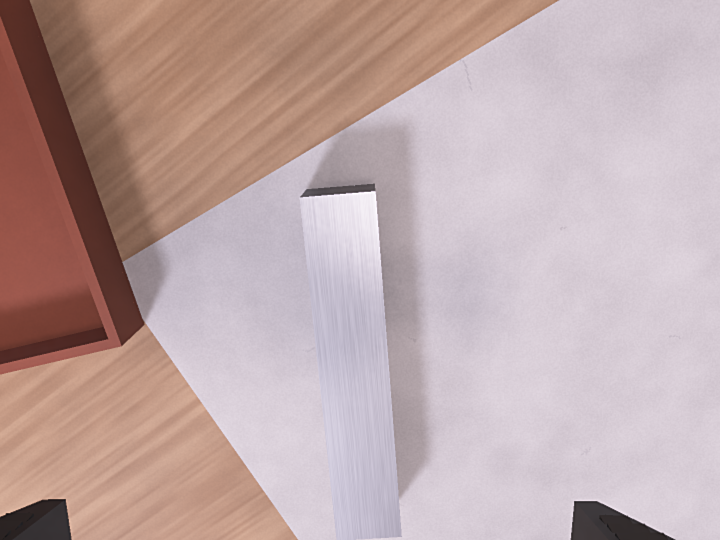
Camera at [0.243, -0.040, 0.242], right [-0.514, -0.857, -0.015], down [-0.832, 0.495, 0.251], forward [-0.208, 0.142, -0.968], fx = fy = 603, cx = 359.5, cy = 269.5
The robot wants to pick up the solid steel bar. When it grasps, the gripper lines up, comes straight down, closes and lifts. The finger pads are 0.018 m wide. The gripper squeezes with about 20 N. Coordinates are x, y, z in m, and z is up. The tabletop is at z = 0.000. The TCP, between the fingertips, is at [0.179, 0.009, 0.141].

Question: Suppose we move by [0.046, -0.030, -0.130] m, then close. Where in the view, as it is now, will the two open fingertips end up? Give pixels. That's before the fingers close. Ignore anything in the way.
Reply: [220, 183] and [477, 182]

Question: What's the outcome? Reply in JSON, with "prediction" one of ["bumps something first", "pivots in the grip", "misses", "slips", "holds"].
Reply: {"prediction": "pivots in the grip"}

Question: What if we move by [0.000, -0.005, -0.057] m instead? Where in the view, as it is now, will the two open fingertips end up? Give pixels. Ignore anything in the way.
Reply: [180, 395] and [523, 395]

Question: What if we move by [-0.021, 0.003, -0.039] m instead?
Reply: [181, 501] and [548, 502]

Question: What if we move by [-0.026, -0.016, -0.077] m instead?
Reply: [272, 415] and [573, 415]
